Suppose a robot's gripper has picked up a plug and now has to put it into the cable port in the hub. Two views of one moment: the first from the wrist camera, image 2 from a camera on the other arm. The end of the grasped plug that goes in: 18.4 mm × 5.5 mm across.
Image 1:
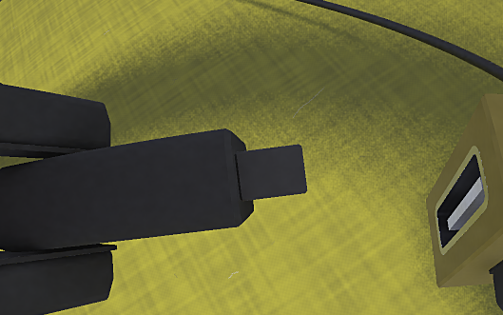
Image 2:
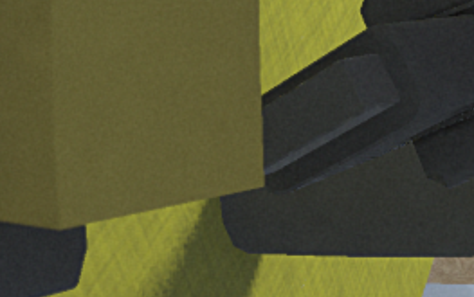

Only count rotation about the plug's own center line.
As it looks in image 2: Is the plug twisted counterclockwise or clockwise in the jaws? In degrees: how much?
counterclockwise, 2°
